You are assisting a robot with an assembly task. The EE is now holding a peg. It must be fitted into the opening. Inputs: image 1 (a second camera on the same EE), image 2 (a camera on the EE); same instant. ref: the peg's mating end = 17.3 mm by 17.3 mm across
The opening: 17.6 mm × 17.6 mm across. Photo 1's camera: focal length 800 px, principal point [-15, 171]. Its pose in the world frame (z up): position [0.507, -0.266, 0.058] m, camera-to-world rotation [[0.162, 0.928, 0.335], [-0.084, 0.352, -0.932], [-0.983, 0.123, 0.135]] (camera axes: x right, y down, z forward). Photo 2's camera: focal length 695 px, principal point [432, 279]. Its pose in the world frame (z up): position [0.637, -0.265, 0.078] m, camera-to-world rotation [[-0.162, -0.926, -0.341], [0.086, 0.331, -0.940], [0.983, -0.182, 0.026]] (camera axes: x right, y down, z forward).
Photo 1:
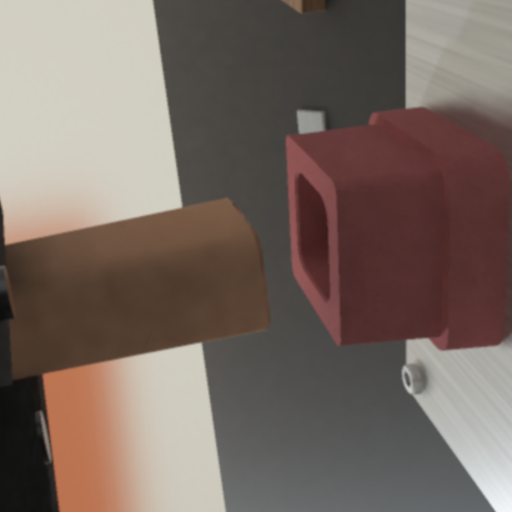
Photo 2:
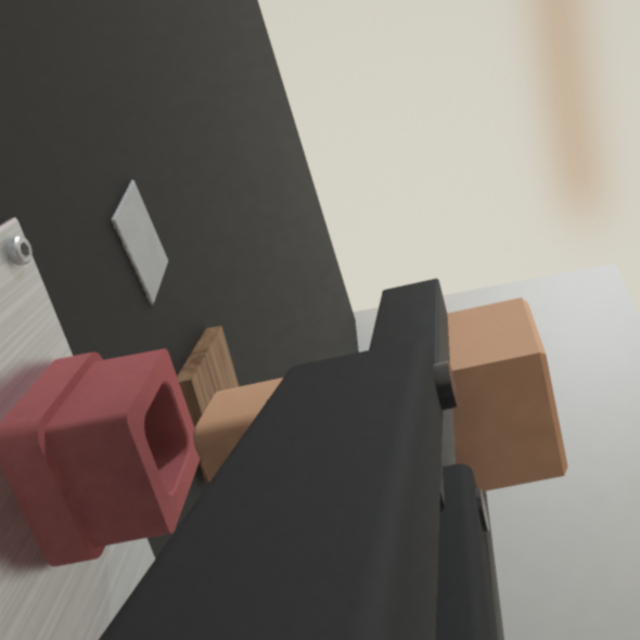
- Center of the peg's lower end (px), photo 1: [250, 261]
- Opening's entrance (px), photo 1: [311, 234]
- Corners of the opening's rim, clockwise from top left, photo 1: [294, 167], [326, 203], [330, 307], [298, 260]
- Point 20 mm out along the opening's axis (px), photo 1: [187, 248]
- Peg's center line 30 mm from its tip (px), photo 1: [62, 299]
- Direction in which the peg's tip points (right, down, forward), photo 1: [0.97, -0.21, -0.08]
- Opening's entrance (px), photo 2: [168, 436]
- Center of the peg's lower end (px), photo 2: [218, 447]
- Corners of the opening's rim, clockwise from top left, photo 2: [166, 376], [191, 446], [170, 500], [141, 424]
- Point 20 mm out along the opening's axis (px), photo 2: [267, 417]
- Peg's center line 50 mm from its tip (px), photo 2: [475, 394]
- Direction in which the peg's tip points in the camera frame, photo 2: [-0.97, 0.21, 0.08]
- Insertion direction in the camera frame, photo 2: [-0.98, 0.18, -0.03]
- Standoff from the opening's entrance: 11 mm
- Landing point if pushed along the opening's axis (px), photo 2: [158, 458]
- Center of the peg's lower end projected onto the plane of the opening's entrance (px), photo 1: [325, 253]

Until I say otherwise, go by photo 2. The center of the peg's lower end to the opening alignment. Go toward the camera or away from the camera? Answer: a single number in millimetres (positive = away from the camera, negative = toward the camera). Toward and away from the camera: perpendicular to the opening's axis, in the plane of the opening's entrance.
6

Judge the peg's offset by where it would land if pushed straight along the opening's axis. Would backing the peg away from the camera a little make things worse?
No

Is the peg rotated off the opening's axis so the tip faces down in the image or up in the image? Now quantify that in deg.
Down, 1°

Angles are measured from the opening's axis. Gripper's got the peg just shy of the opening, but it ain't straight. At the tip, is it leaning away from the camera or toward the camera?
Away

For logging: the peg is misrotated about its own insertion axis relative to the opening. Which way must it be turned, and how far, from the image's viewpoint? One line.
counterclockwise 3 degrees

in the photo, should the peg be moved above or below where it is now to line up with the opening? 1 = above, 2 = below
1

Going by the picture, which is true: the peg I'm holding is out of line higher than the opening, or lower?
lower

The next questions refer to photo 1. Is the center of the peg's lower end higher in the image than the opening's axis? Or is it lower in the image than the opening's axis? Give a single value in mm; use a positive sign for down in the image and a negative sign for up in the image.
3

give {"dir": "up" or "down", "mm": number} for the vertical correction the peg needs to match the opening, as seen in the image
{"dir": "up", "mm": 3}
